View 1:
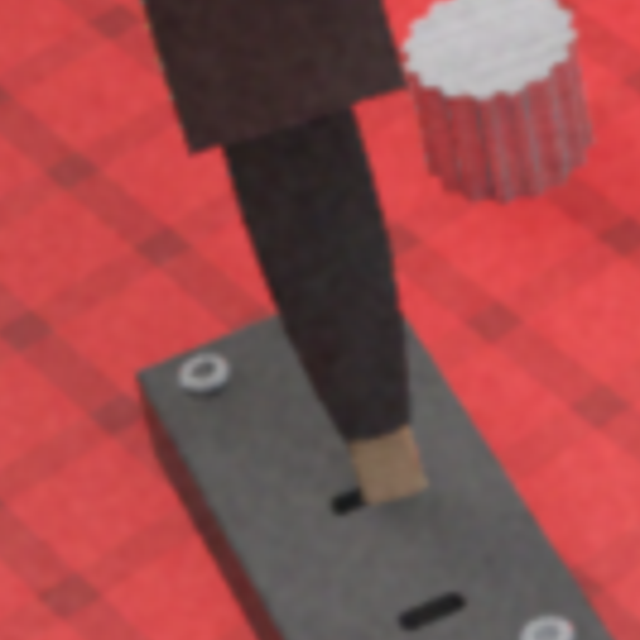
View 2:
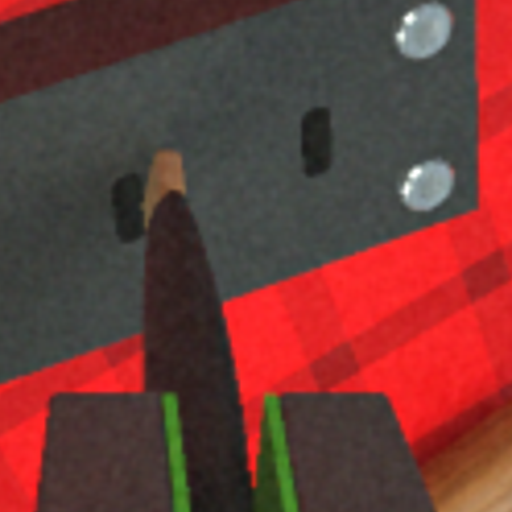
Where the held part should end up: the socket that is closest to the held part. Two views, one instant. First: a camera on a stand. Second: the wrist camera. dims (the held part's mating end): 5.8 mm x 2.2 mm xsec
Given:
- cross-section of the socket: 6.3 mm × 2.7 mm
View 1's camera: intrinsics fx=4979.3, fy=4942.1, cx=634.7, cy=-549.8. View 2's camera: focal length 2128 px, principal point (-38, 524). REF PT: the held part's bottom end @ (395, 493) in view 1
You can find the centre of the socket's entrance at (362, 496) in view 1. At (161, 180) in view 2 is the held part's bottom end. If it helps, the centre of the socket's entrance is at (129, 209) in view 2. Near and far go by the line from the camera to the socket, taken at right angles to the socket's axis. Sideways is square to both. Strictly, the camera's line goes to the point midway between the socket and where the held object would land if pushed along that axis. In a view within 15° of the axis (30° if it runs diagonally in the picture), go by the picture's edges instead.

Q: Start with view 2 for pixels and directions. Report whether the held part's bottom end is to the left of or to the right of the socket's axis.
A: right
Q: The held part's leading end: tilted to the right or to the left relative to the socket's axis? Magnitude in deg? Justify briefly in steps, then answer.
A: Leading end at (161, 180)
30 mm back along its center line: (192, 421)
If it were straight, that would be at (344, 389)
The difference has a component of 135.8 px to the left
At about 14.92 px/mm, that's 135.8 / 14.92 = 9.1 mm
Its back end leans asin(9.1 / 30) = 18° that way, so its leading end points to the right
Answer: 18° right
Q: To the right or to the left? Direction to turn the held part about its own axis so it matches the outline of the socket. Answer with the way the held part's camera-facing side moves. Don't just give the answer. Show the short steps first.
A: Across its leading end, its midline runs from (147, 178) to (175, 182)
Matched to the socket, that would run from (147, 182) to (175, 178)
So it's rolled about 17° to the right
Answer: left
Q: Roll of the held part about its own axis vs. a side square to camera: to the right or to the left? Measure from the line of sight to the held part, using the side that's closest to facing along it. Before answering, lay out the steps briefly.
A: Across its leading end, its midline runs from (147, 178) to (175, 182)
Square to the camera, that would run from (147, 182) to (175, 178)
So it's rolled about 17° to the right
Answer: right
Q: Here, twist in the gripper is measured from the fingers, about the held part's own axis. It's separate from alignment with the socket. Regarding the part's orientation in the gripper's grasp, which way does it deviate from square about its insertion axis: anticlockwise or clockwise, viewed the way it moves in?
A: Clockwise
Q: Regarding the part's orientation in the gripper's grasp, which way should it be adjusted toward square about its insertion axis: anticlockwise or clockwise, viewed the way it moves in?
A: Anticlockwise
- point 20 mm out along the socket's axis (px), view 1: (327, 337)
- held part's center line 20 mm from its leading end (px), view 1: (337, 297)
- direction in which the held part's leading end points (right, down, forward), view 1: [0.25, 0.94, 0.23]
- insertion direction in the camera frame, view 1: [0.13, 0.83, 0.54]
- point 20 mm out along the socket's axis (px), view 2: (240, 342)
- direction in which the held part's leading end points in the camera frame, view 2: [0.00, -0.66, 0.75]
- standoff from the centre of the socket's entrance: 1.2 mm
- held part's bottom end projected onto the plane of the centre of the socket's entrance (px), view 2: (155, 173)
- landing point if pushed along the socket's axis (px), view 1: (397, 503)
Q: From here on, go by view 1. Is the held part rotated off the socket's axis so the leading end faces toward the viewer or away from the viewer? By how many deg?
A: 20° toward
